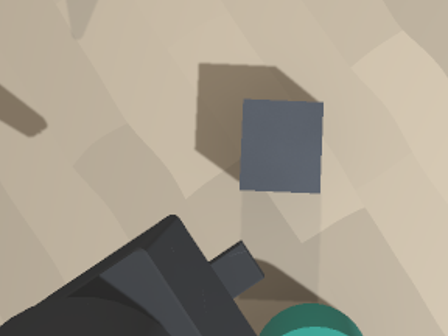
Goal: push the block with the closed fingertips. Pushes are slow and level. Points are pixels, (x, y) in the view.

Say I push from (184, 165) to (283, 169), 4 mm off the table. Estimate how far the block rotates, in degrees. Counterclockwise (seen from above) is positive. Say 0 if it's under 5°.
37
